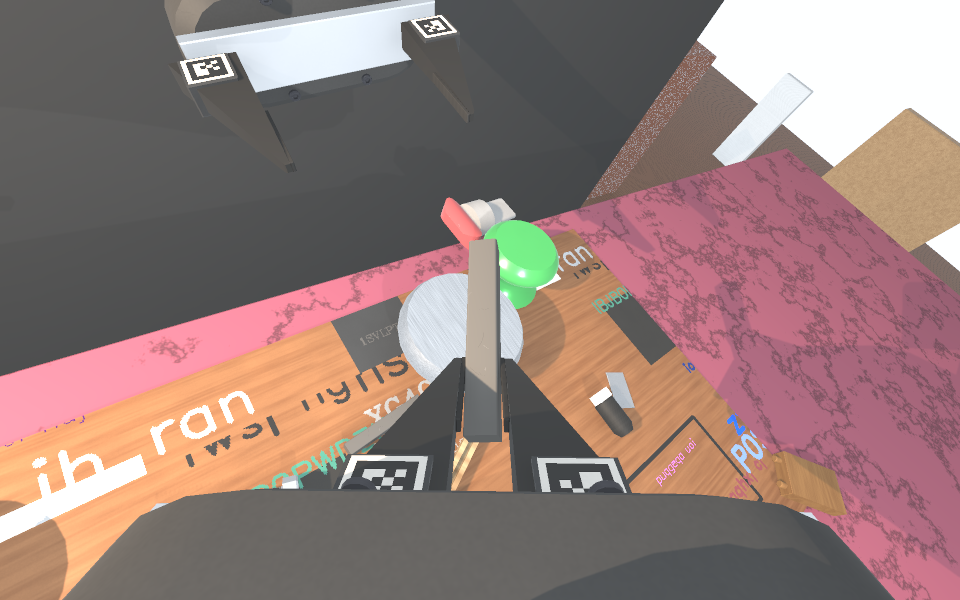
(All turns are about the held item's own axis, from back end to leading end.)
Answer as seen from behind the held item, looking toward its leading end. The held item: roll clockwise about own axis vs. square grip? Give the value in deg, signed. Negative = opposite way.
-9
